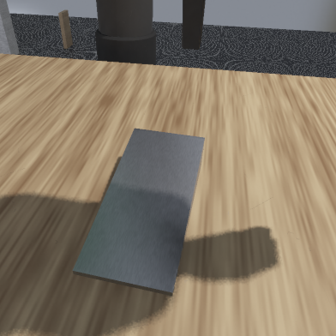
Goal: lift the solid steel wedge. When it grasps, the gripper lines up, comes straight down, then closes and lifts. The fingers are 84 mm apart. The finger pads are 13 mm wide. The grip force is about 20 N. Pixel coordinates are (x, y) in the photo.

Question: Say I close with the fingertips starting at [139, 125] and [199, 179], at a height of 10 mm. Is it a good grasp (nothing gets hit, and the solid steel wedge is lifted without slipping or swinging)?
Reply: No.
